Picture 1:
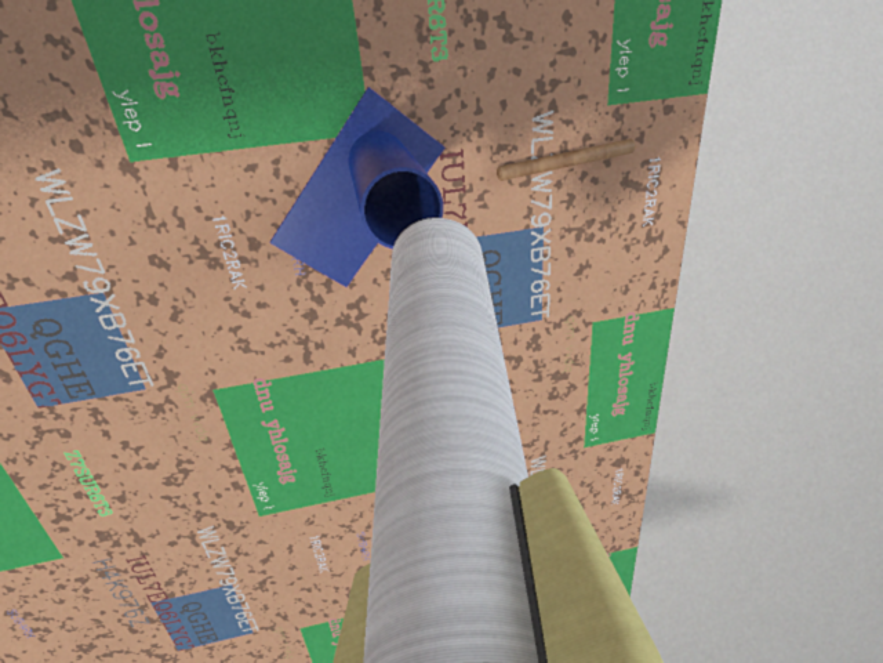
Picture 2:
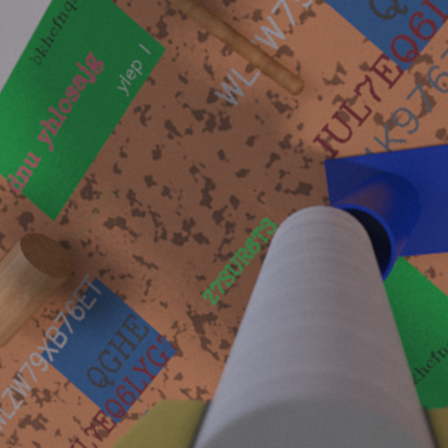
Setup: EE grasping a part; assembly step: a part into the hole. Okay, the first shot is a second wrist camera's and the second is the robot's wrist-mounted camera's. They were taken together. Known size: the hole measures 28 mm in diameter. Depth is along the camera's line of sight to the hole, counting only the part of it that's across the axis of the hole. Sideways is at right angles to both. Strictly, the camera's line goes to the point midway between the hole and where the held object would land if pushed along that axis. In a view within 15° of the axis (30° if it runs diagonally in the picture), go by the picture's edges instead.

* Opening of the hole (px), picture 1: [402, 210]
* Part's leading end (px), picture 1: [437, 259]
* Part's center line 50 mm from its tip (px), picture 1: [444, 368]
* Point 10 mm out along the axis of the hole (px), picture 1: [406, 218]
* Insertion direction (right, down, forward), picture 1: [-0.20, -0.47, 0.86]
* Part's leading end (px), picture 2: [320, 256]
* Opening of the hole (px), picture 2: [348, 250]
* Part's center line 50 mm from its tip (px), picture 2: [319, 315]
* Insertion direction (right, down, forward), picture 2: [0.25, -0.26, 0.93]
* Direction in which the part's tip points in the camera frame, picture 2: [0.03, -0.27, 0.96]
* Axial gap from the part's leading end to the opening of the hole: 39.4 mm
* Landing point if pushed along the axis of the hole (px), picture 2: [348, 229]
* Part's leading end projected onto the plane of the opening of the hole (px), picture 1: [416, 222]
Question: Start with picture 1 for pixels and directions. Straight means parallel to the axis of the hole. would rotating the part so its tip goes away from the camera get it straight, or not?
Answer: yes
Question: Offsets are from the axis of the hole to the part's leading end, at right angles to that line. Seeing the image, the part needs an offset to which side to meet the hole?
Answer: The left
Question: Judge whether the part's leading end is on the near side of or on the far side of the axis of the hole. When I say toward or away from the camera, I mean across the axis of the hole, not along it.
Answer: Far side
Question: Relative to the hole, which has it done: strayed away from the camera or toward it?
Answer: away
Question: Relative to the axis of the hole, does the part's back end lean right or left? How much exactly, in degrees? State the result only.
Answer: Left, 12°
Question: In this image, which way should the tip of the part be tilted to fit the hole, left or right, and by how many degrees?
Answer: Left, 12 degrees
